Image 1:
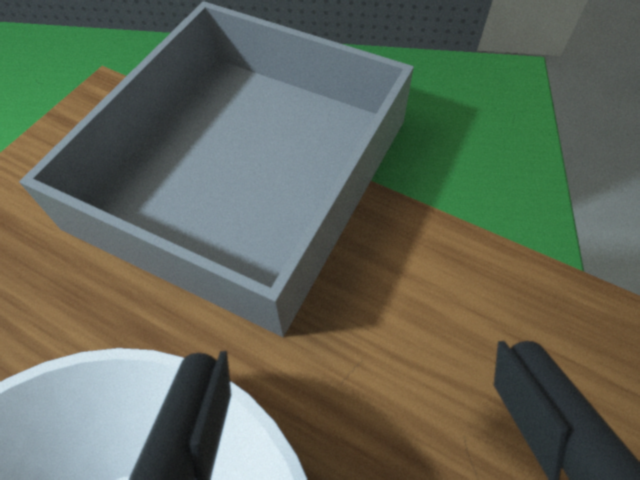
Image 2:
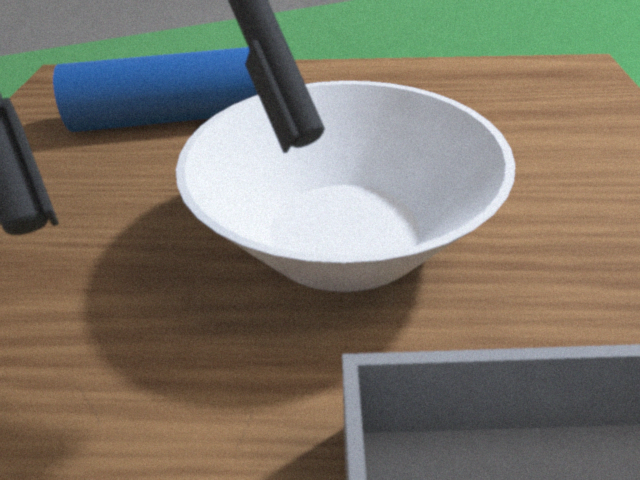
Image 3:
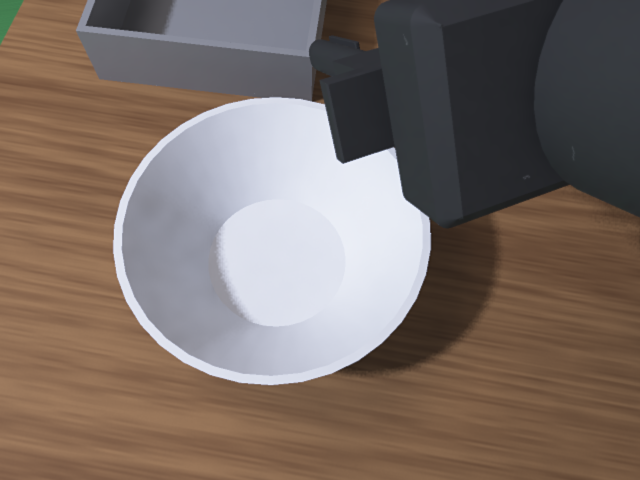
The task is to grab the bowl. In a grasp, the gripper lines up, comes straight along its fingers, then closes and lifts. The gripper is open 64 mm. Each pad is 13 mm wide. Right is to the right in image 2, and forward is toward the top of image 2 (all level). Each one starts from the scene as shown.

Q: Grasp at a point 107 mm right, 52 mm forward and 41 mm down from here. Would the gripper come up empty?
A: Yes

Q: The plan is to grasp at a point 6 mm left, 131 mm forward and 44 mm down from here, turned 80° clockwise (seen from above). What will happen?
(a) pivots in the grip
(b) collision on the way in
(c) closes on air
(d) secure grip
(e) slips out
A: a

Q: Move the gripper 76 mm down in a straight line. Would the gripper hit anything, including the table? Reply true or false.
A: true

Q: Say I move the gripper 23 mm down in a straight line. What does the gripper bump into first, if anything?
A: Nothing
